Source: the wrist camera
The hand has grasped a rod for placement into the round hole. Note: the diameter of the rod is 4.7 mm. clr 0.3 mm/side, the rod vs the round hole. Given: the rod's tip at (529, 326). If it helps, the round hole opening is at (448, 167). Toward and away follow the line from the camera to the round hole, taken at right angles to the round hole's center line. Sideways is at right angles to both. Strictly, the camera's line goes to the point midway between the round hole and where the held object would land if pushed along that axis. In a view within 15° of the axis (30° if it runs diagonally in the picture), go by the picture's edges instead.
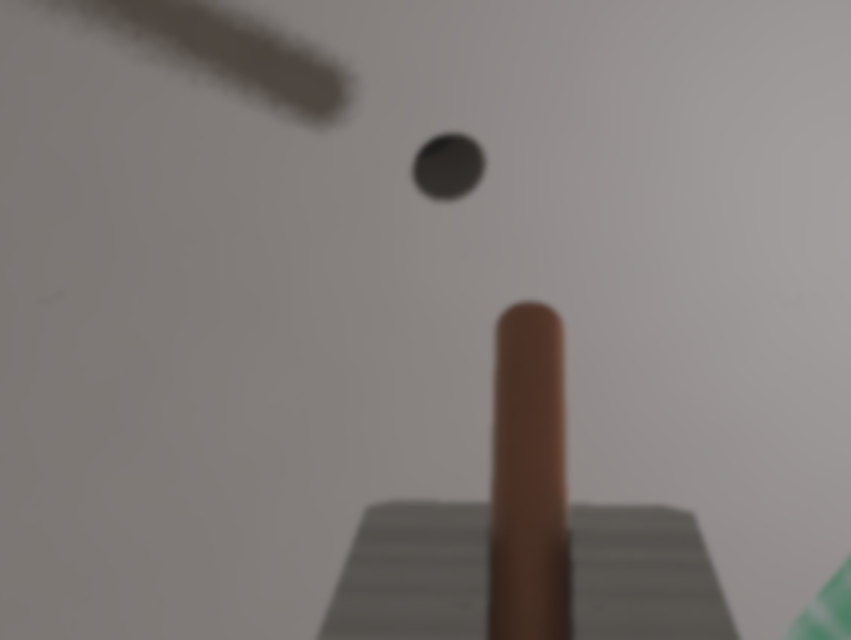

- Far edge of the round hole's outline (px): (464, 194)
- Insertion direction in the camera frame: [-0.29, -0.60, 0.75]
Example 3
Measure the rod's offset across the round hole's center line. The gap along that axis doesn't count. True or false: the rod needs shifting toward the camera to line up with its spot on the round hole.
True
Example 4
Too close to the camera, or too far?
Too far.
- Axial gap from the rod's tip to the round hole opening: 16.6 mm
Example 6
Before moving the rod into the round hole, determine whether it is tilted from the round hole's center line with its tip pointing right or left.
Right
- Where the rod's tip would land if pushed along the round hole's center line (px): (462, 208)
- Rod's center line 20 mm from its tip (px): (529, 508)
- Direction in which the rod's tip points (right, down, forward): [0.01, -0.63, 0.78]
